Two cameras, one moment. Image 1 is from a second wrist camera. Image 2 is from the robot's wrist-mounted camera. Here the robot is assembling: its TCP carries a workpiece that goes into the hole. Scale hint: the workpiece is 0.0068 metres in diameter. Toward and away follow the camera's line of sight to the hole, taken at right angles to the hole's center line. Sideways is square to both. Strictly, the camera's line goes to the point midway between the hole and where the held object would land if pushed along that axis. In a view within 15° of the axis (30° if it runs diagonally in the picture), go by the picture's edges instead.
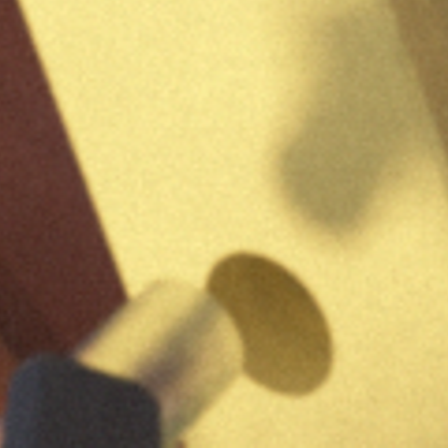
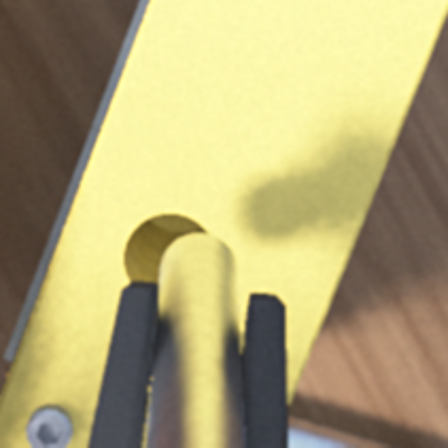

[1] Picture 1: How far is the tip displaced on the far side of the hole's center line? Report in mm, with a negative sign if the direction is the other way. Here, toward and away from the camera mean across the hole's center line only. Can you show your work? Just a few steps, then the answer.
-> Picture 1: tip at (196, 329), hole at (267, 324)
Picture 2: tip at (199, 266), hole at (170, 258)
Let g be the gap along the axis, d the offset away from picture 1's camera, and s the offset downward in picture 1
s ≈ -2.3 mm
In picture 1 it looks 3.1 mm out along the axis: 0.74 g + 0.67 d + 0.01 s = 3.1
In picture 2 it looks 2.6 mm across the axis (right is positive): -0.96 d + 0.27 s = 2.6
Solving: g = 7.3 mm, d = -3.4 mm
Final answer: -3.4

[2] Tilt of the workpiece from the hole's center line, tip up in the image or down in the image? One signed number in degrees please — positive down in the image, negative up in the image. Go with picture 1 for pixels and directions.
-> -2

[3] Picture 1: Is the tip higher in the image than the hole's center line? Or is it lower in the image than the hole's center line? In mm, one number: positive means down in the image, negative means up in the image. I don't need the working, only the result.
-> -2.3
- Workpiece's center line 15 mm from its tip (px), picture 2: (197, 358)
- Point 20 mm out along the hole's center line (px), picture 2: (152, 371)
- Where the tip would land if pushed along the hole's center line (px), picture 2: (202, 231)
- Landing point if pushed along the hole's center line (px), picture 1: (272, 263)

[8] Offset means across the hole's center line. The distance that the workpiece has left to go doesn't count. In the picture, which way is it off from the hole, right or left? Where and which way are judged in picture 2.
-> right

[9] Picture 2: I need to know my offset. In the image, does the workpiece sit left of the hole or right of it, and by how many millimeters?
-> Right of it, 2.7 mm
